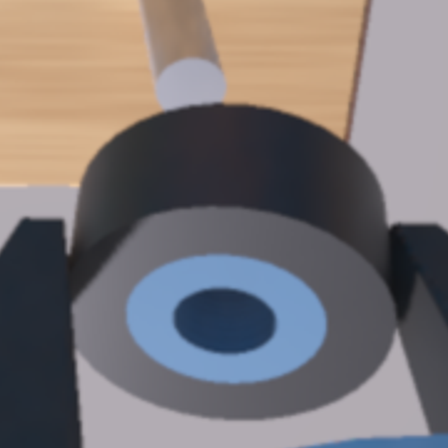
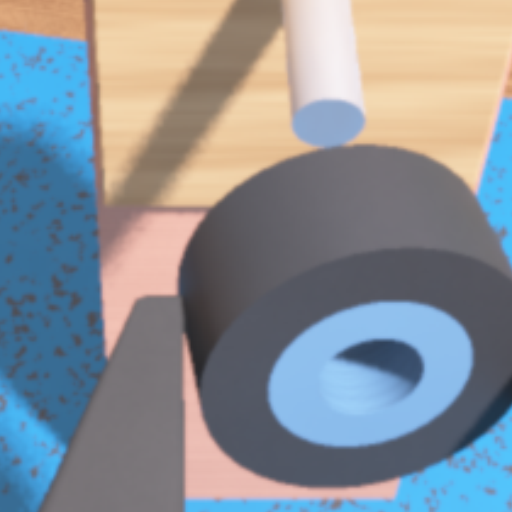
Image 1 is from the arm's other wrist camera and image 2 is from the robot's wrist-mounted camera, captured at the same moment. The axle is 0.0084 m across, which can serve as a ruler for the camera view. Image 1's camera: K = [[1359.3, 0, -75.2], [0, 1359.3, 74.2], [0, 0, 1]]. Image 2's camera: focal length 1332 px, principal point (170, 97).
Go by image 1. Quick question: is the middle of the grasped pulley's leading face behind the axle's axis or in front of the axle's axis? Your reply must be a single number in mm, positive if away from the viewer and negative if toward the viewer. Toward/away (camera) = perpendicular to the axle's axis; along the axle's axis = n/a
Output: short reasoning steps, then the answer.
Image 1: leading end at (227, 210), axle at (190, 88)
Image 2: leading end at (331, 264), axle at (328, 123)
Let g be the gap along the axis, d the offset away from image 1's camera, and s the offset to the right in image 1
s ≈ 0.9 mm
In image 1 it looks 13.5 mm out along the axis: 0.52 g + 0.86 d = 13.5
In image 2 it looks 14.3 mm out along the axis: 0.75 g - 0.66 d + 0.08 s = 14.3
Solving: g = 21.4 mm, d = 2.8 mm
So: 2.8
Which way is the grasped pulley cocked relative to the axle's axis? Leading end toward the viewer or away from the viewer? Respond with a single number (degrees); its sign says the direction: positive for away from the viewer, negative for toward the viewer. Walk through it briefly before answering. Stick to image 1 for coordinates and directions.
Leading end at (227, 210)
10 mm back along its center line: (225, 281)
If it were straight, that would be at (242, 268)
The difference has a component of 11.2 px away from the viewer
At about 7.84 px/mm, that's 11.2 / 7.84 = 1.4 mm
Its tail end leans asin(1.4 / 10) = 8° that way, so its leading end points toward the viewer
So: -8
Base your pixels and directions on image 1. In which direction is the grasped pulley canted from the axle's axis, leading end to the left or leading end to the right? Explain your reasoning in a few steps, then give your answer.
Leading end at (227, 210)
10 mm back along its center line: (225, 281)
If it were straight, that would be at (242, 268)
The difference has a component of 18.9 px to the left
At about 10.06 px/mm, that's 18.9 / 10.06 = 1.9 mm
Its tail end leans asin(1.9 / 10) = 11° that way, so its leading end points to the right
So: Right
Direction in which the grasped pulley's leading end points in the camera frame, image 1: [0.19, -0.64, 0.74]
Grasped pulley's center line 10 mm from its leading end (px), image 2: (356, 335)
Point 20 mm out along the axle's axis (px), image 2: (343, 266)
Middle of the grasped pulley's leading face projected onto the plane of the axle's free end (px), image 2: (315, 108)
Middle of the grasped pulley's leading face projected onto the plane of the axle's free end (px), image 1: (202, 107)
